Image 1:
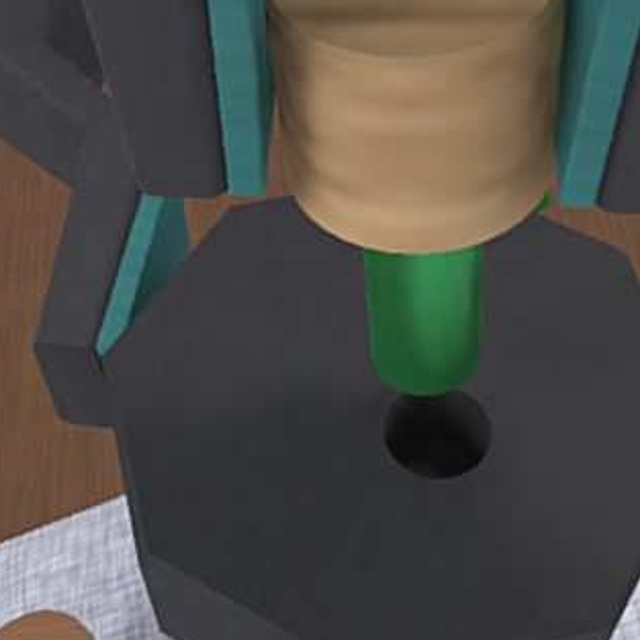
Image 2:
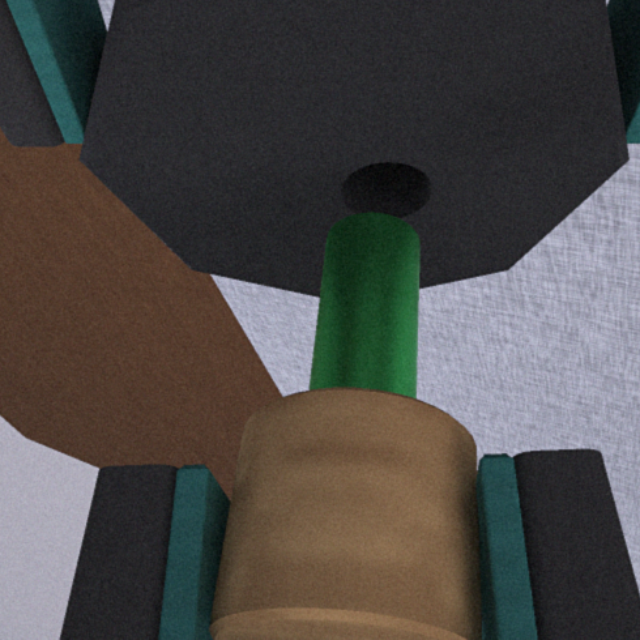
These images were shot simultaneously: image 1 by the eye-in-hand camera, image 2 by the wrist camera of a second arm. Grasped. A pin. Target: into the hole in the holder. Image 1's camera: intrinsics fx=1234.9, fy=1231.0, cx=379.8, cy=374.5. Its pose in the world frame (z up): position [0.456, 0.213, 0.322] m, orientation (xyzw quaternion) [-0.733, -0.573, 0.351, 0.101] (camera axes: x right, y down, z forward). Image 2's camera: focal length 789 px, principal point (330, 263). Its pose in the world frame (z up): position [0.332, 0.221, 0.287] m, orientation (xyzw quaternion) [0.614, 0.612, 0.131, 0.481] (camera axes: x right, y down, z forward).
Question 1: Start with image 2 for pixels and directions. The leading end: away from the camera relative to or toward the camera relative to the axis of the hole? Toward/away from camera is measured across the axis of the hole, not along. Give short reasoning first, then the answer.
Image 2: leading end at (373, 244), hole at (386, 192)
Image 1: leading end at (426, 352), hole at (437, 431)
Let g be the gap along the axis, d the offset away from image 2's camera, and s the offset to the right in image 2
s ≈ -1.6 mm
In image 2 it looks 4.9 mm out along the axis: 0.78 g + 0.63 d + 0.01 s = 4.9
In image 1 it looks 6.5 mm out along the axis: 0.52 g - 0.85 d + 0.08 s = 6.5
Solving: g = 8.4 mm, d = -2.6 mm
So: Toward
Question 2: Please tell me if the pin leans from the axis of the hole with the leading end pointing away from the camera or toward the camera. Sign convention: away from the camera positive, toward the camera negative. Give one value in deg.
5
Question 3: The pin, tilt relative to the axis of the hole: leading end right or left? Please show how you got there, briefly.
Leading end at (373, 244)
30 mm back along its center line: (351, 552)
If it were straight, that would be at (384, 563)
The difference has a component of 32.5 px left
At about 13.25 px/mm, that's 32.5 / 13.25 = 2.5 mm
Its rear end leans asin(2.5 / 30) = 5° that way, so its leading end points right
So: Right
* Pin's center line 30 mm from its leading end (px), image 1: (416, 61)
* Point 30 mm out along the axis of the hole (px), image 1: (466, 208)
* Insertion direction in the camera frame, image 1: [-0.03, 0.55, 0.83]
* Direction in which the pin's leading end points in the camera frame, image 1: [0.05, 0.62, 0.78]
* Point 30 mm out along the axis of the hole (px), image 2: (400, 467)
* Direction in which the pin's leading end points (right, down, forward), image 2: [0.09, -0.78, 0.62]
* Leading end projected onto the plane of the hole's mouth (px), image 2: (370, 177)
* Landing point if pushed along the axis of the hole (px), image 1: (420, 405)
